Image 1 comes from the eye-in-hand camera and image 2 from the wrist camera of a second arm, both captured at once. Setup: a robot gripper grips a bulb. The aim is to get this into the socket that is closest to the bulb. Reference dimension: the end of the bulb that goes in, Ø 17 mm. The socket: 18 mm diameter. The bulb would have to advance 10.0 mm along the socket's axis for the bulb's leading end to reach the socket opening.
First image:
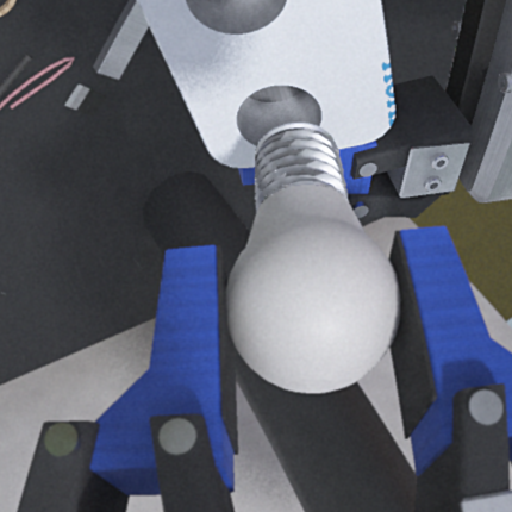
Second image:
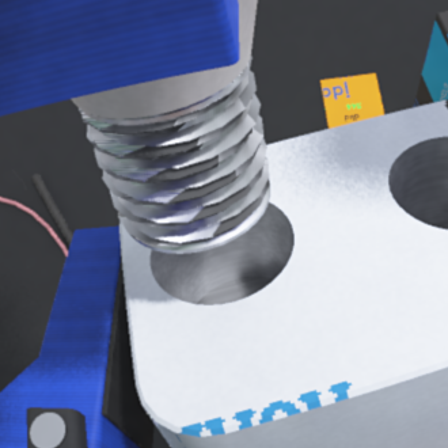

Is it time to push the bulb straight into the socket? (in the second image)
No. Shift the bulb 1.1 mm right and 2.2 mm to the far side. Then push it straight in.

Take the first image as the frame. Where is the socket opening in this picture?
(279, 119)

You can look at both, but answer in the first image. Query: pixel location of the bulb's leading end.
(296, 153)

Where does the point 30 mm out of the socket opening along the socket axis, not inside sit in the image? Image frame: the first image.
(294, 232)

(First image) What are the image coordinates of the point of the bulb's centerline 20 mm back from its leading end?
(305, 231)

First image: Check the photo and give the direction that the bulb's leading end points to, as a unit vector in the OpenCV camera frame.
[0.03, -0.83, 0.56]

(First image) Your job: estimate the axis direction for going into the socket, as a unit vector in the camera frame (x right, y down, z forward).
[0.00, -0.84, 0.54]

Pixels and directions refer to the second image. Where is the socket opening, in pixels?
(221, 245)

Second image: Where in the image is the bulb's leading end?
(196, 200)

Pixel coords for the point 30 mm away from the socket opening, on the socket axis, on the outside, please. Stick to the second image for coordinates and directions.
(154, 26)

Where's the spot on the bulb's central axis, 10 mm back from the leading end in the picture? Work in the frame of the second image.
(175, 125)

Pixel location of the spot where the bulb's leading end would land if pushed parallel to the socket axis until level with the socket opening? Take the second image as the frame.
(216, 261)

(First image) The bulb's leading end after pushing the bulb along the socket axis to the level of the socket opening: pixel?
(290, 120)

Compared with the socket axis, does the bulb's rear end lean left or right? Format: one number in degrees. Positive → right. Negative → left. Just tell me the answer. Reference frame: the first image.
-1.2

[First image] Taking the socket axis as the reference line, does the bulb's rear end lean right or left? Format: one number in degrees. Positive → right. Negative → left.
-1.2

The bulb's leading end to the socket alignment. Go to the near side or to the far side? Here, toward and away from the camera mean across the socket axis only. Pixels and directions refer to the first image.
Near side
